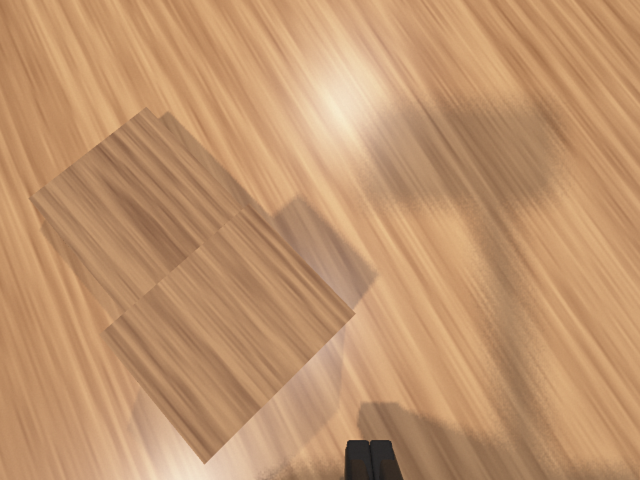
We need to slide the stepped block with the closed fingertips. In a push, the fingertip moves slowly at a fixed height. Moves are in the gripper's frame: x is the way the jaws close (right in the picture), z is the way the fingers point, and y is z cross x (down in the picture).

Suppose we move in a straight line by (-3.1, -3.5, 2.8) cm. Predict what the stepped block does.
It slides, and turns counterclockwise by about 10° (seen from above).

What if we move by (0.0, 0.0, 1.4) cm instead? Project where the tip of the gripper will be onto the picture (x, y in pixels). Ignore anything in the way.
(364, 411)

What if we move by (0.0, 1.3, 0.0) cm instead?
(366, 474)
